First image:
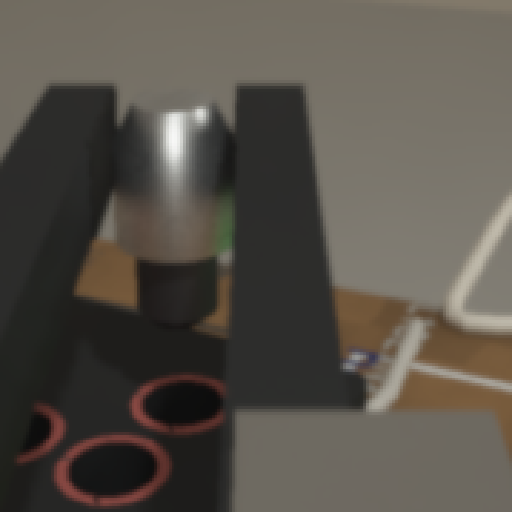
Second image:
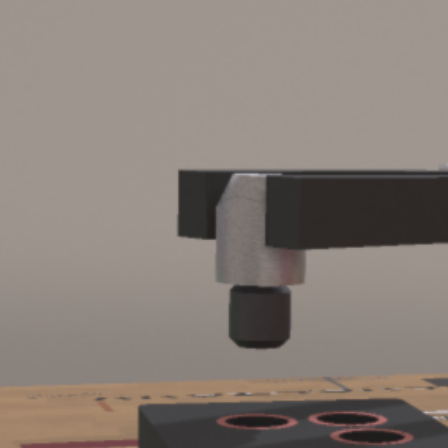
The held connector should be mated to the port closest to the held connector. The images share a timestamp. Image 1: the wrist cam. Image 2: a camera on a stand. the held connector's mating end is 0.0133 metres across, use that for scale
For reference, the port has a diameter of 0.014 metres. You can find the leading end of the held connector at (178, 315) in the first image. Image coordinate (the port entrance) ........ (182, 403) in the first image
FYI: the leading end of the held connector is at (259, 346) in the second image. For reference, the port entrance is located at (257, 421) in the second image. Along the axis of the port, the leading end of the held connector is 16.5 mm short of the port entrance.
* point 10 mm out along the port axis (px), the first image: (181, 350)
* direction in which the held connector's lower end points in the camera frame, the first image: [0.00, 0.95, 0.31]
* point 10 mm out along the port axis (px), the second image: (257, 376)
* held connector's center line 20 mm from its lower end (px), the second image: (261, 253)
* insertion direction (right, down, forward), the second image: [-0.03, 1.00, 0.09]
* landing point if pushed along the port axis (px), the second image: (257, 421)
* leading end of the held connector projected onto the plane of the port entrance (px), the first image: (181, 403)
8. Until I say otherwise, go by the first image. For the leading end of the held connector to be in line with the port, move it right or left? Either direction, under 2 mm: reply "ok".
ok
